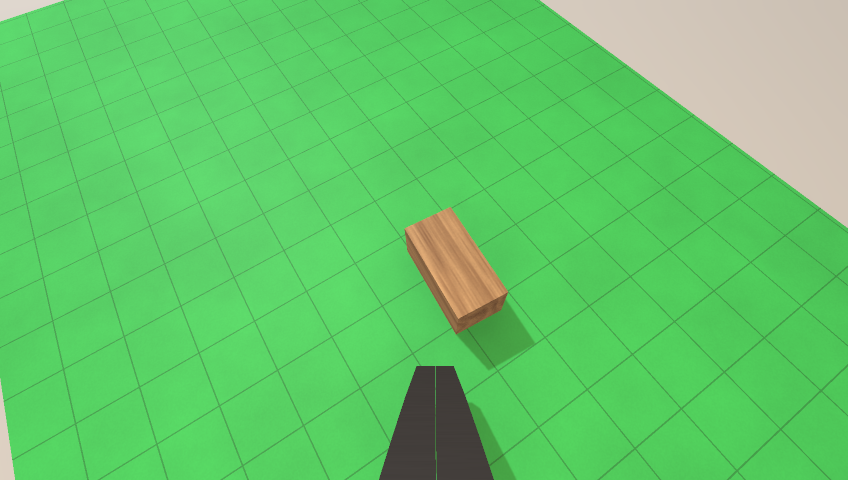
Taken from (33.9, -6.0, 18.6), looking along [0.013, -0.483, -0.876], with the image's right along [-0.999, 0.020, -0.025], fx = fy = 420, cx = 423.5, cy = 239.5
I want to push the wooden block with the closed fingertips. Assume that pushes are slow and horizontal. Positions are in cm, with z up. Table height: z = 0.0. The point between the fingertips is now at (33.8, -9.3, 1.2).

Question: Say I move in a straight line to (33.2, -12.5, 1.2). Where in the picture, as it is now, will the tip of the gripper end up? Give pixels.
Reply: (447, 300)

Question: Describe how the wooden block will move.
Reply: It slides, and turns counterclockwise by about 5° (seen from above).
